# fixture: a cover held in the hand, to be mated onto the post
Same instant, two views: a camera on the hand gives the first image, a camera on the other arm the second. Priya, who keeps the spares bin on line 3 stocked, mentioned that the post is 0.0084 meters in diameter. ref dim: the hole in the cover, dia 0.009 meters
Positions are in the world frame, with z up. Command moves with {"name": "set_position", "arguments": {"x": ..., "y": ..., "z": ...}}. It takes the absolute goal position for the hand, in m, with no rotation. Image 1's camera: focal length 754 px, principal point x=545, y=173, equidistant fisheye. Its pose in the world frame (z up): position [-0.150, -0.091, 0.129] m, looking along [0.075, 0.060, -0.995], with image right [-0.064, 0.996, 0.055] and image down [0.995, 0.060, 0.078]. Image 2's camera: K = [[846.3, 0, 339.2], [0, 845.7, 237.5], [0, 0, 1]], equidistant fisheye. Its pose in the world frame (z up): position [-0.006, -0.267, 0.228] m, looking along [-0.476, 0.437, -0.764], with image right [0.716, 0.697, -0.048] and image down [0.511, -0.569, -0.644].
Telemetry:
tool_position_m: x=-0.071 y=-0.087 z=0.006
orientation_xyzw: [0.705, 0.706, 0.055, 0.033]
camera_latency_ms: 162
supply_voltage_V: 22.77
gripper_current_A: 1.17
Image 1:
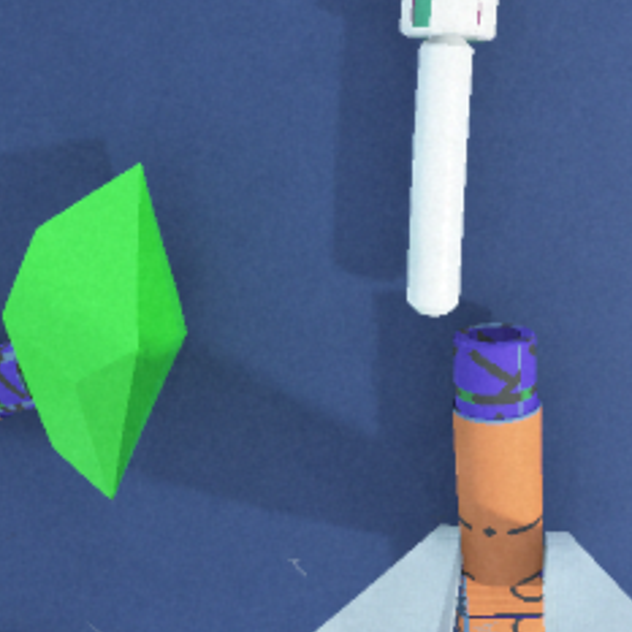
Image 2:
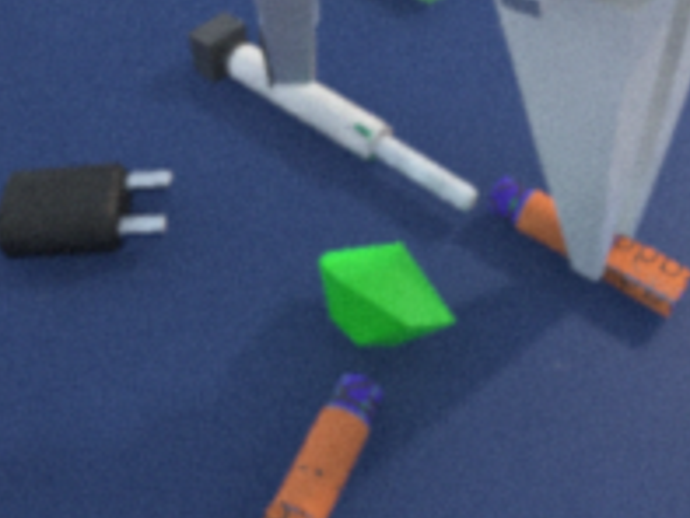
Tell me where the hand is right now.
x=-0.071 y=-0.087 z=0.006
